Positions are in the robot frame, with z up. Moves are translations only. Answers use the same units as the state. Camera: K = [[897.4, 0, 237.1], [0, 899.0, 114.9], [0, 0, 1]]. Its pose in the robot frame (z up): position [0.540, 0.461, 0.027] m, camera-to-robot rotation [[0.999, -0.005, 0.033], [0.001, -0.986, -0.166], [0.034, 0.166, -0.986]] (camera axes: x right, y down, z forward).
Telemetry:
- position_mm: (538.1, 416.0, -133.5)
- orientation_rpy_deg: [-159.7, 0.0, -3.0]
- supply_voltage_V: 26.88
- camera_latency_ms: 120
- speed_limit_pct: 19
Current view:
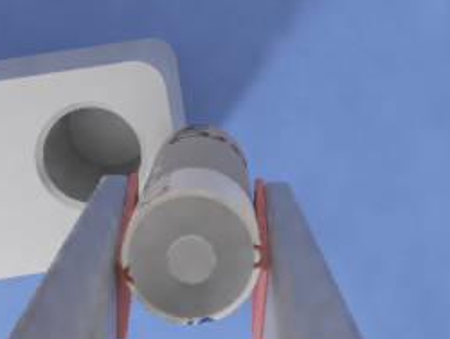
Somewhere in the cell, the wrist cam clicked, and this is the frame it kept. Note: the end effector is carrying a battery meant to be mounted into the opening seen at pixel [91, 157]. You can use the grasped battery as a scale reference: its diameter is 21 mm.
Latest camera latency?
120 ms
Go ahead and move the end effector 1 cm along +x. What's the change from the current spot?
(10.0, 0.0, 0.0)
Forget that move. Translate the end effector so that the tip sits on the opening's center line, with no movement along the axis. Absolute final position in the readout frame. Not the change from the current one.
(512.7, 417.8, -133.5)
